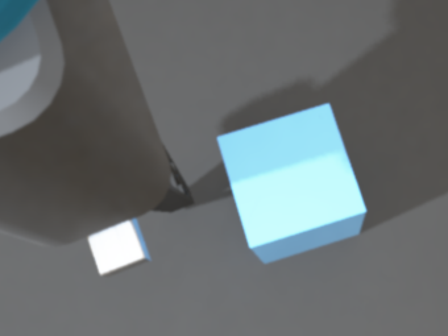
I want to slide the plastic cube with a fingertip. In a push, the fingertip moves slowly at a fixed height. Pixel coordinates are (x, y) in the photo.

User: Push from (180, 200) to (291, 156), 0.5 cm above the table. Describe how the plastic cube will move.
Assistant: It slides, and turns clockwise by about 35° (seen from above).
